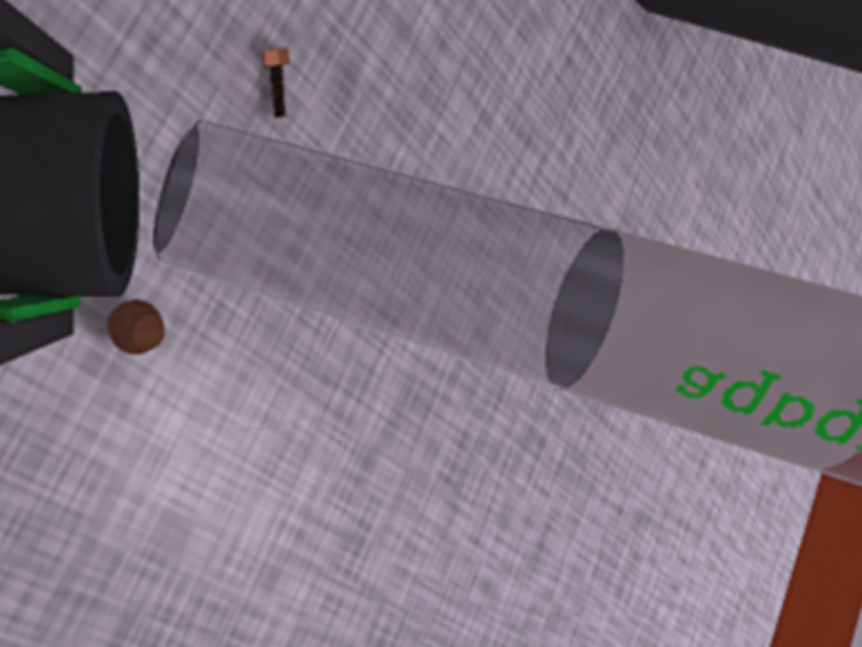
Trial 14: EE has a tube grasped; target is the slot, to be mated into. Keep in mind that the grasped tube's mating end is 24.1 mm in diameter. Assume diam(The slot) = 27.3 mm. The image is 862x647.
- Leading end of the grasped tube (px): x=177, y=189
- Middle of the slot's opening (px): x=120, y=194
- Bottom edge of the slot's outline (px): x=121, y=275
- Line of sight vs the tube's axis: 78 degrees
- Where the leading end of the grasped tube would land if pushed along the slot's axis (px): x=116, y=190
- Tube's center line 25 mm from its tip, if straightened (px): x=335, y=187
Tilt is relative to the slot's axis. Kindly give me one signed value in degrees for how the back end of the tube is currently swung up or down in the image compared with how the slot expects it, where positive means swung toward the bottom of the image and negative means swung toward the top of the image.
+17°
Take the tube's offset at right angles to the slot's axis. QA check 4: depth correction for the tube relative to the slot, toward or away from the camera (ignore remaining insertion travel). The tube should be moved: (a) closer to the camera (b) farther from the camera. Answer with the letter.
b
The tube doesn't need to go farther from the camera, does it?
Yes, it does.
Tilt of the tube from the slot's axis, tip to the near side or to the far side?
Far side
